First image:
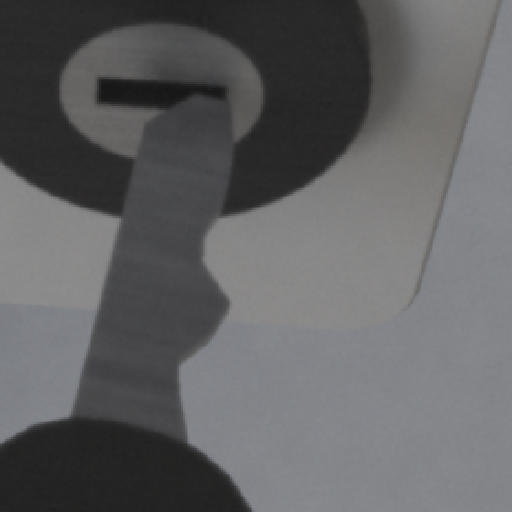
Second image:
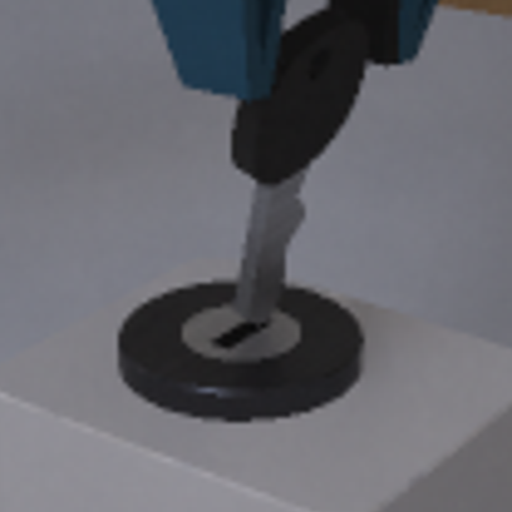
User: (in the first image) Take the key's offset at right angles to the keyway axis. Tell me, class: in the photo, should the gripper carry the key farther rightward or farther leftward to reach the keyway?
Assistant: It should carry it farther leftward.

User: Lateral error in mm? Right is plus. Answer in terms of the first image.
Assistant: 3.6 mm

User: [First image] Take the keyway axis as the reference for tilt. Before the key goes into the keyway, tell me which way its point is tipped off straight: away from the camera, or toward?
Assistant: Toward

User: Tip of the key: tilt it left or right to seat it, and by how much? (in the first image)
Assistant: Left by 10°

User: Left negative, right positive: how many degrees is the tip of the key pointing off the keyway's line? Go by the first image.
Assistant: 10°

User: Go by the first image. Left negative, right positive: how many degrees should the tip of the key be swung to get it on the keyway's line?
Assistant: -10°
